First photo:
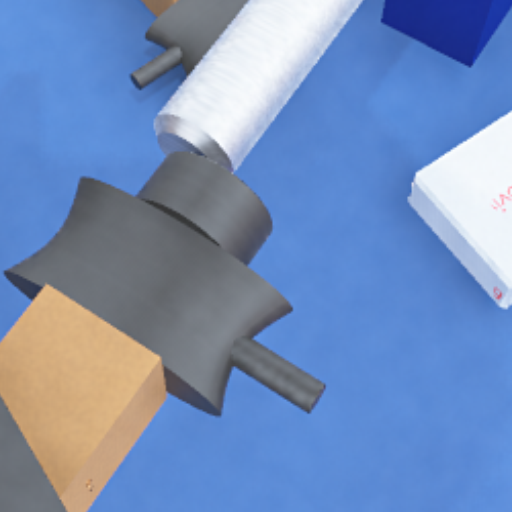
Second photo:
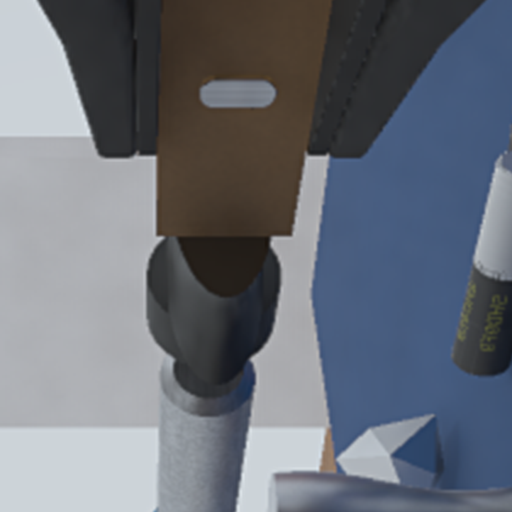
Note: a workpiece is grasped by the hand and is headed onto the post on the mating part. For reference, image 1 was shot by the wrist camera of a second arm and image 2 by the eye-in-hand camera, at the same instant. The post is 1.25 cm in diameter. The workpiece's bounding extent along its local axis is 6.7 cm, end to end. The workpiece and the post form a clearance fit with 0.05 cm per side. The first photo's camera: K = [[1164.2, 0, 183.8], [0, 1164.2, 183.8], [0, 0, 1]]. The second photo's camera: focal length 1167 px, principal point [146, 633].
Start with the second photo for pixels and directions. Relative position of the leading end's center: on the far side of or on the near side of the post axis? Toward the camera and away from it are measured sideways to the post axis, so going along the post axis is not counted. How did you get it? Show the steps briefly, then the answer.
The second photo: leading end at [210, 316], post at [208, 368]
The first photo: leading end at [219, 194], post at [185, 156]
Let g be the gap along the axis, d the offset away from the second photo's camera, and s the offset to the right in the second photo
s ≈ -0.3 mm
In the second photo it looks 6.6 mm out along the axis: 0.58 g + 0.81 d = 6.6
In the first photo it looks 1.2 mm out along the axis: 0.92 g - 0.09 d + 0.38 s = 1.2
Solving: g = 2.1 mm, d = 6.7 mm
Answer: far side

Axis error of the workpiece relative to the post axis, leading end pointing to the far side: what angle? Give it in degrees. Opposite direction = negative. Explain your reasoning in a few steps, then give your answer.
Leading end at [210, 316]
30 mm back along its center line: [225, 135]
If it were straight, that would be at [225, 135]
The difference has a component of 0.0 px to the far side
At about 7.2 px/mm, that's 0.0 / 7.2 = 0.0 mm
Its rear end leans asin(0.0 / 30) = 0° that way
Answer: 0
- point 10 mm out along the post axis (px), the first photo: [141, 214]
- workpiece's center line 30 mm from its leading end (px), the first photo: [79, 381]
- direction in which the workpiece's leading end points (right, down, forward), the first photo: [0.56, -0.74, 0.37]
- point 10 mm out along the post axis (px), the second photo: [212, 319]
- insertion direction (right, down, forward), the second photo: [0.00, 0.38, 0.92]
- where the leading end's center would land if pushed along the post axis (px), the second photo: [209, 326]
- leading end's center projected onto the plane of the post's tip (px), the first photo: [228, 182]

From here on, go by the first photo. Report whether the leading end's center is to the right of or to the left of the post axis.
right

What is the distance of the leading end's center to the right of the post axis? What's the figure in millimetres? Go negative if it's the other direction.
6.4
